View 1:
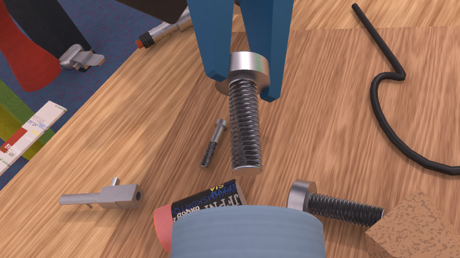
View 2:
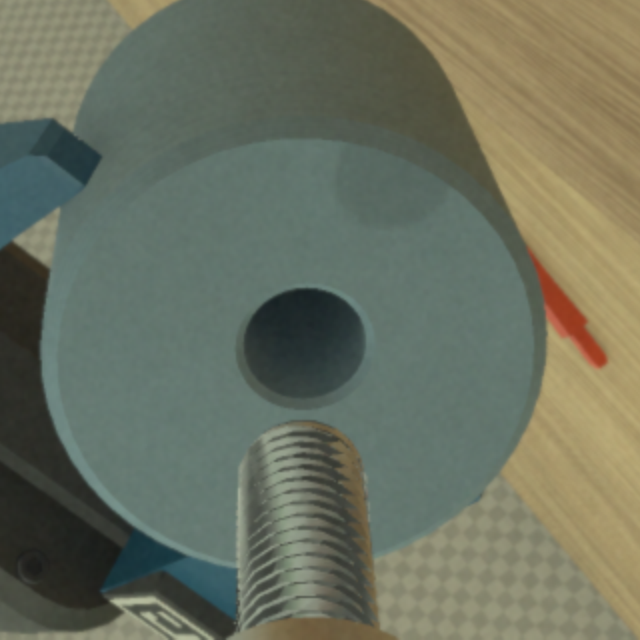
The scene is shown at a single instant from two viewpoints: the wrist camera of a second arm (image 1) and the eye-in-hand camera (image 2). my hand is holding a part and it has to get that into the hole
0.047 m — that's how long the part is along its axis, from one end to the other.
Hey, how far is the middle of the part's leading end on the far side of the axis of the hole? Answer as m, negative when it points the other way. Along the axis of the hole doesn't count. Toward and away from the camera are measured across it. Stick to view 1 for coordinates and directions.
-0.0036
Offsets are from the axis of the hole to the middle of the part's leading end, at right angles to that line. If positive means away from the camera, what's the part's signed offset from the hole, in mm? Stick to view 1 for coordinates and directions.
-3.6 mm
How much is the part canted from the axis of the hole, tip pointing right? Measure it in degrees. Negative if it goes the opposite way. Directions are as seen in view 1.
+2
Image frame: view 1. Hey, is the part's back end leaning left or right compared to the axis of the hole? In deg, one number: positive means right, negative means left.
-2
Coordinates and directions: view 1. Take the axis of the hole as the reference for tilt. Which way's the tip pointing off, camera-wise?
Away from the camera.
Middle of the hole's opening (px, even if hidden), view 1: (245, 224)
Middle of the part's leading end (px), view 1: (247, 172)
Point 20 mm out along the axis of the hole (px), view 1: (244, 172)
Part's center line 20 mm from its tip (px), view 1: (244, 123)
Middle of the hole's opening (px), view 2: (305, 347)
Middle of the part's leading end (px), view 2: (302, 472)
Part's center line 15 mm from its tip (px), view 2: (305, 566)
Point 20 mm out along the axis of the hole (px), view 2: (320, 447)
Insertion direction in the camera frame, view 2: [-0.05, -0.31, 0.95]
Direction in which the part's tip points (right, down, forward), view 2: [0.00, -0.32, 0.95]
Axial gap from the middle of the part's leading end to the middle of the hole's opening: 0.0188 m
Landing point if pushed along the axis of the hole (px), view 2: (289, 376)
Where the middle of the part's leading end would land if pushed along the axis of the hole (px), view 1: (248, 222)
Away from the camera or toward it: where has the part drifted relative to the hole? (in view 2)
Away from it
